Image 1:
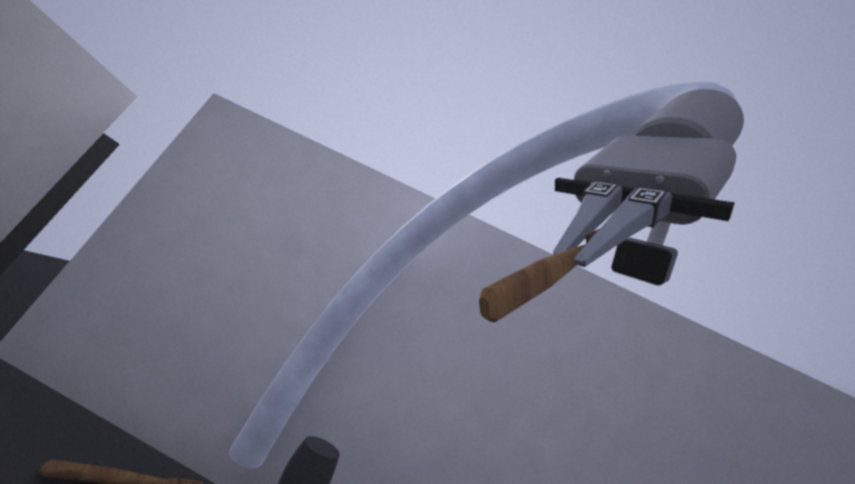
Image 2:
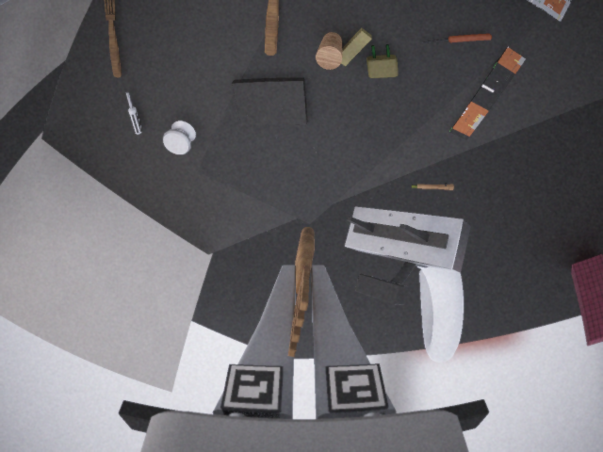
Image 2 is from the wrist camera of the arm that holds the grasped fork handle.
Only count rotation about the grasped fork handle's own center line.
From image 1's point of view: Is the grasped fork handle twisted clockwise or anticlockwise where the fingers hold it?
anticlockwise

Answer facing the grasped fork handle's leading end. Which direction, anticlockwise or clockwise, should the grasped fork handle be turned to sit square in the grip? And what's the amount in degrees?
clockwise, 13°

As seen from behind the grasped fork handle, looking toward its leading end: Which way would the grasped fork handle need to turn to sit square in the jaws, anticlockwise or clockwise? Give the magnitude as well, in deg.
anticlockwise, 13°
